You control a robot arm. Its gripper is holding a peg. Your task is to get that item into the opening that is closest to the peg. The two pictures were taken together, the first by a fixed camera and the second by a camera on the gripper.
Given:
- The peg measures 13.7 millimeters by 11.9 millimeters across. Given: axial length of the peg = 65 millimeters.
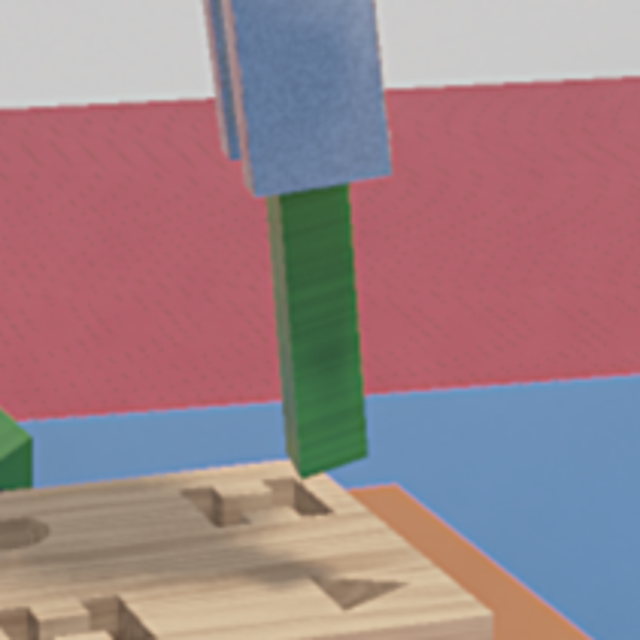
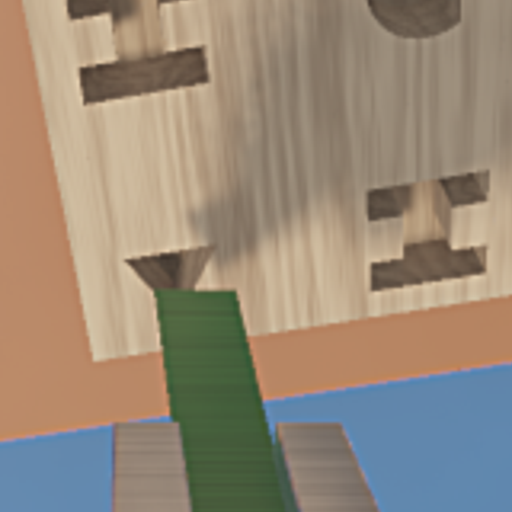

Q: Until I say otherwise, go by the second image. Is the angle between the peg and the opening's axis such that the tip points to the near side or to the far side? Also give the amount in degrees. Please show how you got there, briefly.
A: If it were straight, the peg would be seen about 34° from end-on
It's seen about 29° from end-on
Its back end leans 34 - 29 = 5° to the near side, so its tip points to the far side
Answer: Far side, 5°
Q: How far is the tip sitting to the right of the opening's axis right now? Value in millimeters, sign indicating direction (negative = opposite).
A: 2.4
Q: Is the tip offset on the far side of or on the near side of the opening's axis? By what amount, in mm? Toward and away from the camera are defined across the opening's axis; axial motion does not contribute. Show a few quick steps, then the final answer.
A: The second image: tip at [193, 311], opening at [172, 275]
The first image: tip at [318, 463], opening at [354, 589]
Let g be the gap along the axis, d the offset away from the second image's camera, and s the offset to the right in the second image
s ≈ 2.4 mm
In the second image it looks 6.5 mm out along the axis: 0.53 g + 0.85 d - 0.01 s = 6.5
In the first image it looks 19.3 mm out along the axis: 0.94 g + 0.13 d + 0.32 s = 19.3
Solving: g = 20.4 mm, d = -5.1 mm
Answer: Near side, 5.1 mm
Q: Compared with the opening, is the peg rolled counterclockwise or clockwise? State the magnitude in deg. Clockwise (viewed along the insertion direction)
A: Clockwise, 10°
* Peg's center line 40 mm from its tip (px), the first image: [299, 213]
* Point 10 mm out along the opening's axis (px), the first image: [354, 528]
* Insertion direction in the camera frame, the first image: [0.00, 0.97, 0.26]
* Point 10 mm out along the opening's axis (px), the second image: [177, 305]
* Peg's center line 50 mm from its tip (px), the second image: [224, 486]
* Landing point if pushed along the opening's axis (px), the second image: [182, 248]
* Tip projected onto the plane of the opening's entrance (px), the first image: [318, 588]
